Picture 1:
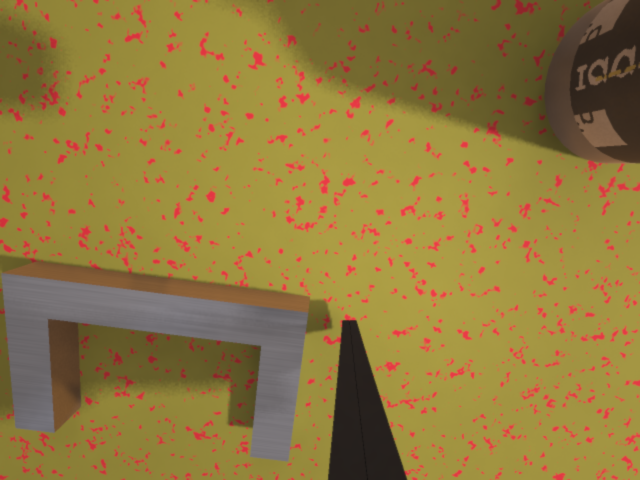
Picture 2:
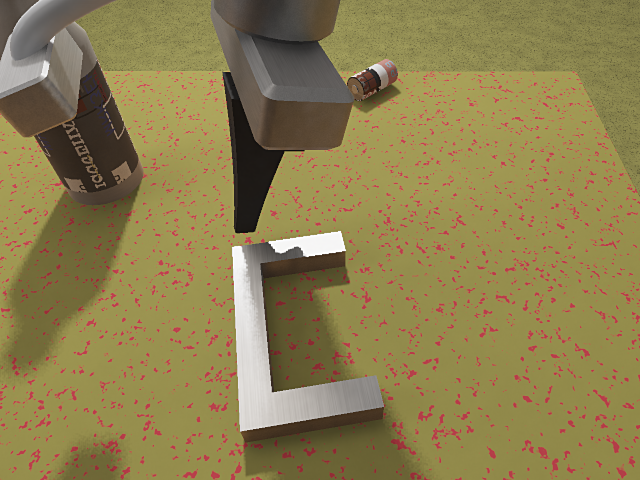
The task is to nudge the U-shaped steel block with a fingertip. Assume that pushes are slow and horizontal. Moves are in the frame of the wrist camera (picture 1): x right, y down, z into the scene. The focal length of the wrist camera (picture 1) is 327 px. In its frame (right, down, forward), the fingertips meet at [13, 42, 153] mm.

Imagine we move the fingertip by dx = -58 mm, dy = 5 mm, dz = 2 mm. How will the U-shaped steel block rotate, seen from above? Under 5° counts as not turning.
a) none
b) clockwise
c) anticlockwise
a

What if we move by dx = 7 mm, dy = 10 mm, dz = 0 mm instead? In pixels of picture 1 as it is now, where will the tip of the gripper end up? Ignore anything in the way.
[363, 351]

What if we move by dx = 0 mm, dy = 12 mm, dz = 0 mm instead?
[348, 356]
